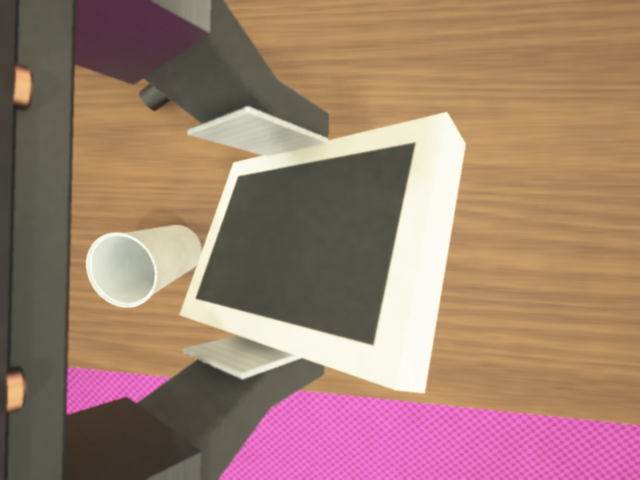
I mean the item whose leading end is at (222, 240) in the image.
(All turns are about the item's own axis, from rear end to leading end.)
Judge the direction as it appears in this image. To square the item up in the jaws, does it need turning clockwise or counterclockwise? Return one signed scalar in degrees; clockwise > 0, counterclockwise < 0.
-20

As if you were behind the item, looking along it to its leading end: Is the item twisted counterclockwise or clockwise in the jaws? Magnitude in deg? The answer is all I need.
clockwise, 20 deg

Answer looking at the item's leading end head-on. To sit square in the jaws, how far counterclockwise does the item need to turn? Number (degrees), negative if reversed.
-20

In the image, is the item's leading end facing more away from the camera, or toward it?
away

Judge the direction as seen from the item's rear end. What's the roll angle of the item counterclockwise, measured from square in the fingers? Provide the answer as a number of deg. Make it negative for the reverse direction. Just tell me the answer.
-20
